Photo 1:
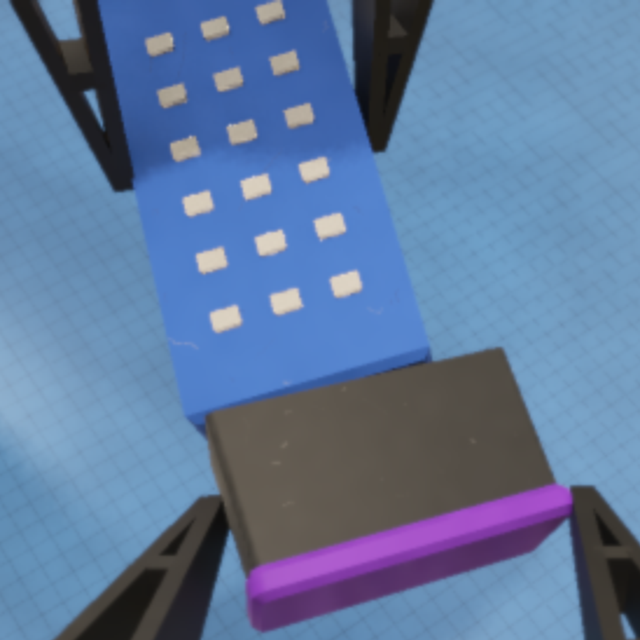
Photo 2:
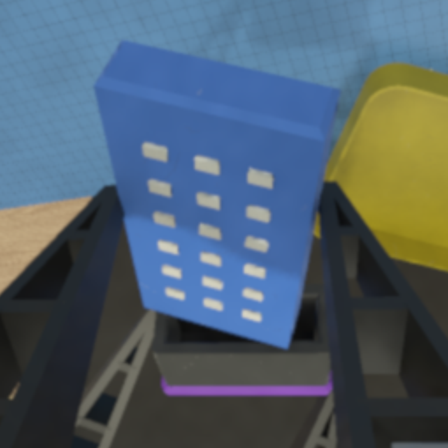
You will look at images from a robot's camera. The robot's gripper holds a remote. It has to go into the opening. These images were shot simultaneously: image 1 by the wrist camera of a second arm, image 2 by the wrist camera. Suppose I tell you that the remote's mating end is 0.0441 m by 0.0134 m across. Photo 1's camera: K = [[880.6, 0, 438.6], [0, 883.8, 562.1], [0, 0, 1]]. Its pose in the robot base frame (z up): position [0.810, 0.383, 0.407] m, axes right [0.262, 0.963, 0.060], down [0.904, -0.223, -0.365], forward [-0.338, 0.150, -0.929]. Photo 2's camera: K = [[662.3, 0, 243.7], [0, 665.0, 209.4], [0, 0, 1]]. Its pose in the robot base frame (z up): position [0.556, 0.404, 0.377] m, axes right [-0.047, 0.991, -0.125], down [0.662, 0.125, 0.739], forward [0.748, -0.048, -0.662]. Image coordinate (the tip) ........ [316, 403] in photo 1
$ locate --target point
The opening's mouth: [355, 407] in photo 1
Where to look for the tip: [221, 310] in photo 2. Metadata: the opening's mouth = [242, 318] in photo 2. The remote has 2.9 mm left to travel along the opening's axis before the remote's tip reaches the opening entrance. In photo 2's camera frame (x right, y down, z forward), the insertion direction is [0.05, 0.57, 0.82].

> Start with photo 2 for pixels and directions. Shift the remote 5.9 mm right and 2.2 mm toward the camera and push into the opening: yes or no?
No. Tilt the remote's rear end 4° left, pivoting on its tip. Roll it 16° counterclockwise, as seen from its rear end. Then make that move, and slide it straight in.

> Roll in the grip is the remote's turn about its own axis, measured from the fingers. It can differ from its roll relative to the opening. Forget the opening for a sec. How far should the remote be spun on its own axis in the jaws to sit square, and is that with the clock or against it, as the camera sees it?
16 degrees against the clock
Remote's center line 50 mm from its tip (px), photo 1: [256, 170]
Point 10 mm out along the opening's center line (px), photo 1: [338, 358]
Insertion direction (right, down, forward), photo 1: [0.33, 0.92, -0.20]
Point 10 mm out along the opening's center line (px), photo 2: [240, 302]
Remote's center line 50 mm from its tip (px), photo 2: [219, 215]
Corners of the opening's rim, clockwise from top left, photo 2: [170, 297], [316, 295], [319, 340], [166, 341]
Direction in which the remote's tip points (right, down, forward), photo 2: [-0.02, 0.57, 0.82]
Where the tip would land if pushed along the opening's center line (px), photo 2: [222, 314]
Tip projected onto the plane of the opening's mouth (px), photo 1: [321, 418]
